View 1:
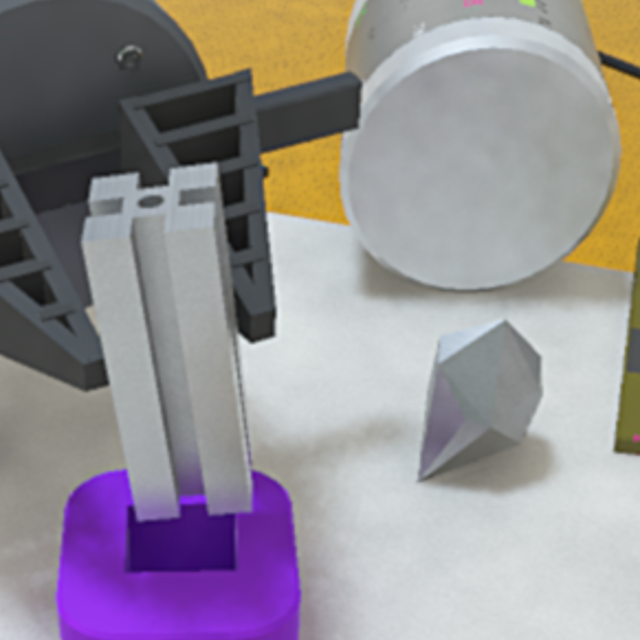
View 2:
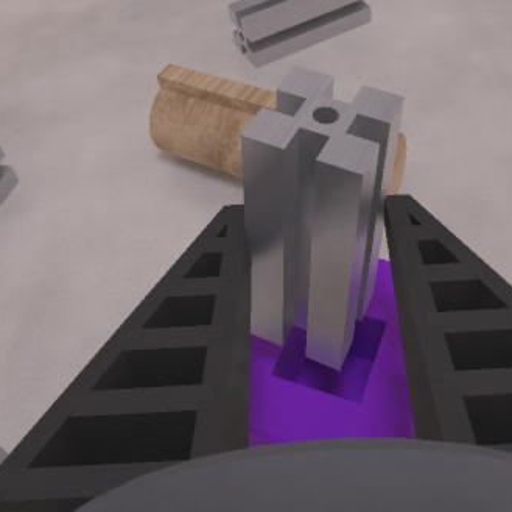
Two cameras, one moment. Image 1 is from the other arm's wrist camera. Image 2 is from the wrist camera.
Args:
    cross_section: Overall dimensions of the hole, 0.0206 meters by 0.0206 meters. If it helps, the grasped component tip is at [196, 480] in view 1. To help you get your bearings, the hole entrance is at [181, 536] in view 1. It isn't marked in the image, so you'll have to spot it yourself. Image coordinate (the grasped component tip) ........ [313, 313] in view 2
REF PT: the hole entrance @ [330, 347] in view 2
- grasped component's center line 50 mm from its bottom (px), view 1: [155, 232]
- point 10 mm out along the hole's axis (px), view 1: [180, 493]
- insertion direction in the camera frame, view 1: [0.07, 0.76, 0.65]
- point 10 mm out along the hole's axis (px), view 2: [327, 323]
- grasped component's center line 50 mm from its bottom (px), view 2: [324, 140]
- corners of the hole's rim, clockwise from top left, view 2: [304, 299], [387, 321], [360, 403], [270, 375]
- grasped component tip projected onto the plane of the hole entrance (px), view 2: [318, 344]
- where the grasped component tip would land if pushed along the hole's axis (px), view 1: [197, 536]
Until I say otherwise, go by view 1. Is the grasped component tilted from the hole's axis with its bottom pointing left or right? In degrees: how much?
right, 6.6 degrees
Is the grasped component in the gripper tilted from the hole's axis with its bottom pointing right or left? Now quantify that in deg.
right, 6.6 degrees
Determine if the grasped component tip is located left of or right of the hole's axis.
right
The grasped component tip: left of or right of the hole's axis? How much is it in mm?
right, 2.9 mm
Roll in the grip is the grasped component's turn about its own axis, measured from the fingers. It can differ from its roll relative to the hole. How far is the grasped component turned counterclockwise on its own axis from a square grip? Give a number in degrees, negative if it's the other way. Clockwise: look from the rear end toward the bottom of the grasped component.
-25.8
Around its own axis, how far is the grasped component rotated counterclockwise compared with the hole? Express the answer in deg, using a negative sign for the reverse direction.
-2.9
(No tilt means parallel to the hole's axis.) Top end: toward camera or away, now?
toward
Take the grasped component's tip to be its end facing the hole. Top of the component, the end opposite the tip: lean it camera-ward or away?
Away
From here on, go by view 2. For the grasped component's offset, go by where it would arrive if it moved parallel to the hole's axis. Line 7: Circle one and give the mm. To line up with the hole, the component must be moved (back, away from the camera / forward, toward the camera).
Forward, toward the camera, 1.2 mm
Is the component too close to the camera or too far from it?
Too far
